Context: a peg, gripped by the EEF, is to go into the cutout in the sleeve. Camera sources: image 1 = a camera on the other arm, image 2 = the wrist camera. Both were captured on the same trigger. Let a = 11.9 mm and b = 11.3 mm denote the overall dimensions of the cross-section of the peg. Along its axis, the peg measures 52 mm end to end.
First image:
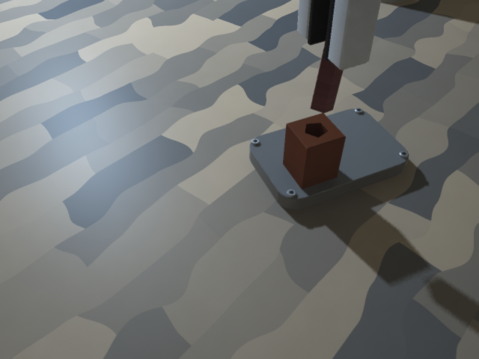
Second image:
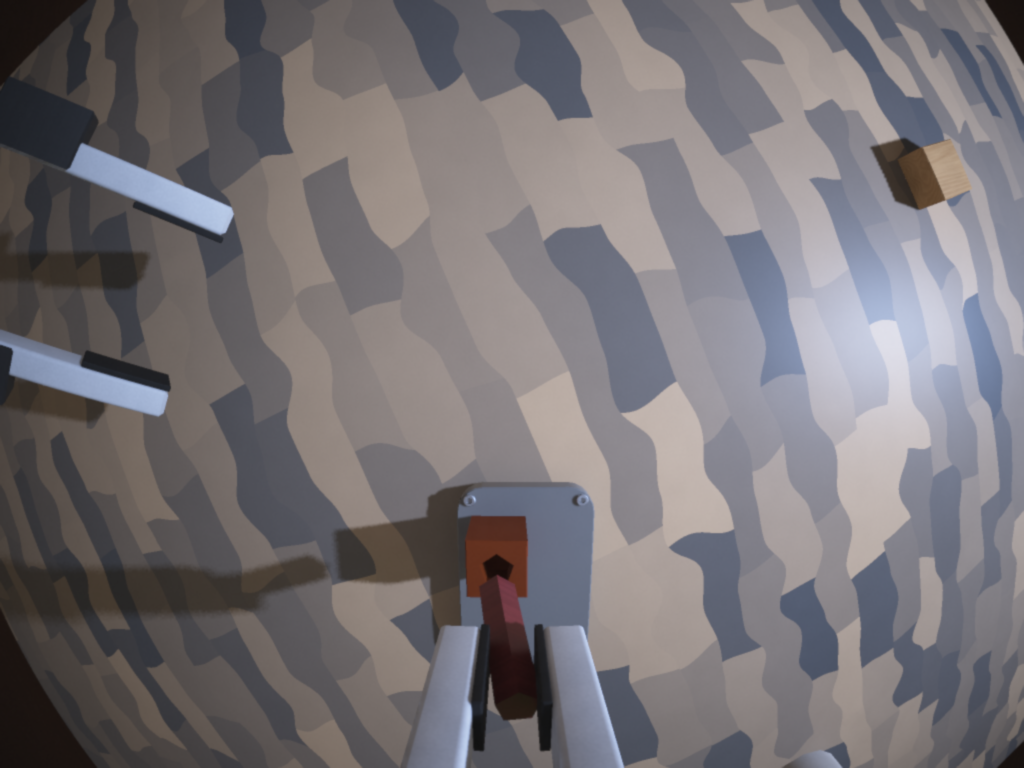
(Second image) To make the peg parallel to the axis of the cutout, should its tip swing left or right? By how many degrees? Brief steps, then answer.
Tip at (496, 589)
50 mm back along its center line: (517, 700)
If it were straight, that would be at (491, 675)
The difference has a component of 28.1 px right
At about 4.04 px/mm, that's 28.1 / 4.04 = 7.0 mm
Its rear end leans asin(7.0 / 50) = 8° that way, so its tip points left
Final answer: right, 8°

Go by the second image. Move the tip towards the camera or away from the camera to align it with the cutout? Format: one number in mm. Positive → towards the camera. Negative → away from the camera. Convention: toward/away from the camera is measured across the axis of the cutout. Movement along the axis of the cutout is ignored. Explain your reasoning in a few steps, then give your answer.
The second image: tip at (496, 589), cutout at (496, 570)
The first image: tip at (320, 107), cutout at (315, 129)
Let g be the gap along the axis, d the offset away from the second image's camera, and s the offset to the right in the second image
s ≈ 0.6 mm
In the second image it looks 6.7 mm out along the axis: 0.4 g + 0.91 d = 6.7
In the first image it looks 11.2 mm out along the axis: 0.78 g + 0.33 d + 0.54 s = 11.2
Solving: g = 13.3 mm, d = 1.5 mm
Final answer: +1.5

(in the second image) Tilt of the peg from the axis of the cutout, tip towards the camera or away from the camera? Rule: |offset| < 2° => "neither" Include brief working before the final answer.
Tip at (496, 589)
50 mm back along its center line: (517, 700)
If it were straight, that would be at (491, 675)
The difference has a component of 26.6 px away from the camera
At about 3.0 px/mm, that's 26.6 / 3.0 = 8.9 mm
Its rear end leans asin(8.9 / 50) = 10° that way, so its tip points towards the camera
Final answer: towards

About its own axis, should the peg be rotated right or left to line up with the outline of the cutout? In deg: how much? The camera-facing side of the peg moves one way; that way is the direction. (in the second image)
0°
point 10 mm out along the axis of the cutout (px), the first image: (317, 114)
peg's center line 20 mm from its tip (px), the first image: (329, 69)
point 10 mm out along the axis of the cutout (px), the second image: (495, 581)
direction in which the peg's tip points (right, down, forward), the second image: [-0.13, -0.22, 0.97]
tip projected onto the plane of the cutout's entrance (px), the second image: (498, 573)
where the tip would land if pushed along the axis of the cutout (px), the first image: (317, 128)

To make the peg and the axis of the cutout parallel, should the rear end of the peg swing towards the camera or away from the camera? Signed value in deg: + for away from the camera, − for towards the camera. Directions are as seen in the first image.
-12

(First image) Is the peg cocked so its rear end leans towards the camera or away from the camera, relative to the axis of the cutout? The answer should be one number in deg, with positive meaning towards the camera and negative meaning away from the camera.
-12

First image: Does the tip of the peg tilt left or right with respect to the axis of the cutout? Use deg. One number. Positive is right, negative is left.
-4

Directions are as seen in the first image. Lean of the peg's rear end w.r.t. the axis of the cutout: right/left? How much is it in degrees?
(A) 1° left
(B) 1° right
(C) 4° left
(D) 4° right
D
